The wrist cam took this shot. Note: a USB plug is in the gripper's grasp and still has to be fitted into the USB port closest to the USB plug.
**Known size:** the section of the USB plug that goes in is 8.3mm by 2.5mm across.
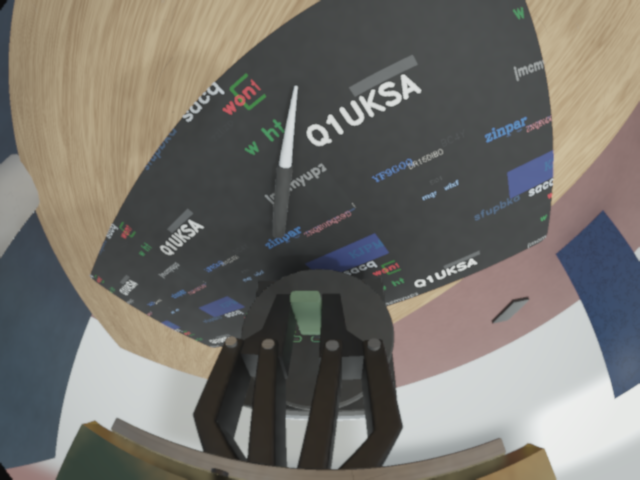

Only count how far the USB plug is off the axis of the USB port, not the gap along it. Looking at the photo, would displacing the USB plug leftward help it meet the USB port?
No

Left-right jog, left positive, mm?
-2 mm

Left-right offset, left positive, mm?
2 mm
